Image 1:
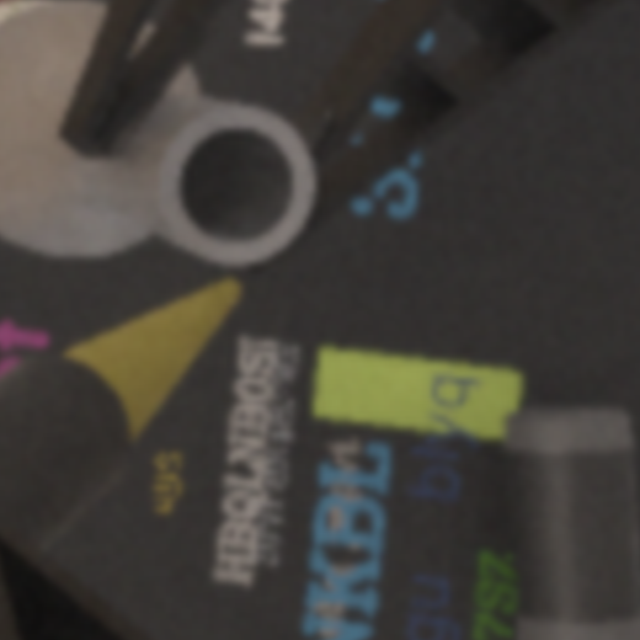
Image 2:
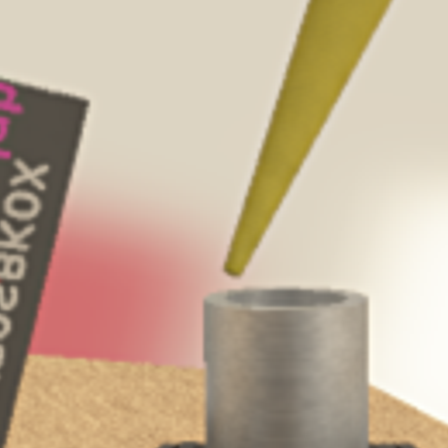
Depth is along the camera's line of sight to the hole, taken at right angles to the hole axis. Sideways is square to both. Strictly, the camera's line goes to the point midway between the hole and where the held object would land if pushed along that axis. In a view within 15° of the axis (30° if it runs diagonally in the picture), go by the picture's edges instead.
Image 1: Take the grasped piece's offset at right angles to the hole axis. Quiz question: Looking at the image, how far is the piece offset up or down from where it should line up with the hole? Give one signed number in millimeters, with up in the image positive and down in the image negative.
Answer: -9.5 mm

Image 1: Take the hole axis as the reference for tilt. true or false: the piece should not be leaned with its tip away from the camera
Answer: true

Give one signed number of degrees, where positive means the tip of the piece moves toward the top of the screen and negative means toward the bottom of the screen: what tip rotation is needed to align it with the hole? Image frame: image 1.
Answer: -19.2
